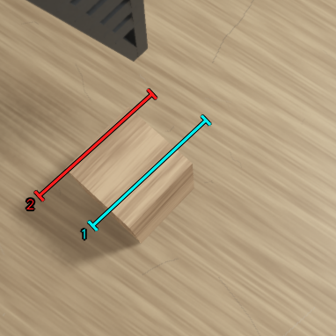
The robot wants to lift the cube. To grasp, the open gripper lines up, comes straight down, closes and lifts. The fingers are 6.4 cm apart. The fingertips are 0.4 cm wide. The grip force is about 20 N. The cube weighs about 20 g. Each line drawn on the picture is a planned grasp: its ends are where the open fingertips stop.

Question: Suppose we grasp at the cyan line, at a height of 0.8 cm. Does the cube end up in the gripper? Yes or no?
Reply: Yes
